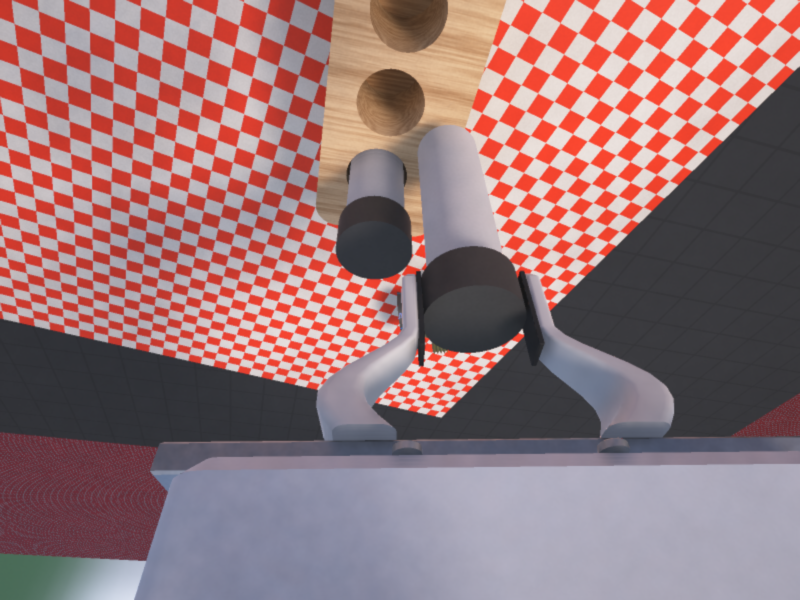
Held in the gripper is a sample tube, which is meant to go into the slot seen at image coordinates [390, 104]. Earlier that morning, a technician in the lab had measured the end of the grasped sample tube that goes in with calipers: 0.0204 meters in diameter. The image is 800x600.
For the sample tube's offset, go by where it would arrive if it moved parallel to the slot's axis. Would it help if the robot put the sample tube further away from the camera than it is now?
No
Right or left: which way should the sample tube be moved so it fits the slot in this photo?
left
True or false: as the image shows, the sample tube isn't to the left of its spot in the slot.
True
